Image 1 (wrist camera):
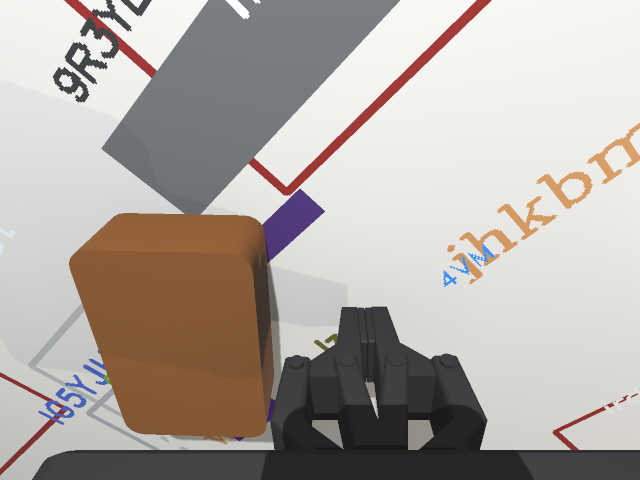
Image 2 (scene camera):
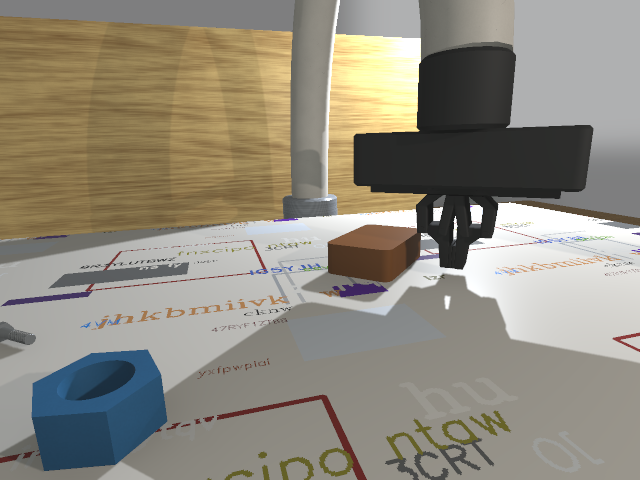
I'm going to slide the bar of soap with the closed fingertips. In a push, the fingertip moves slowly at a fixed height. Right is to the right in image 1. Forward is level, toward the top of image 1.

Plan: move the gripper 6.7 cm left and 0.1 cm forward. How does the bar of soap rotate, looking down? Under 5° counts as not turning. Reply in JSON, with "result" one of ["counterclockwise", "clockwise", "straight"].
{"result": "straight"}

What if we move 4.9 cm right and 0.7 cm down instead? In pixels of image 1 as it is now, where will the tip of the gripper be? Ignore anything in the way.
(488, 317)
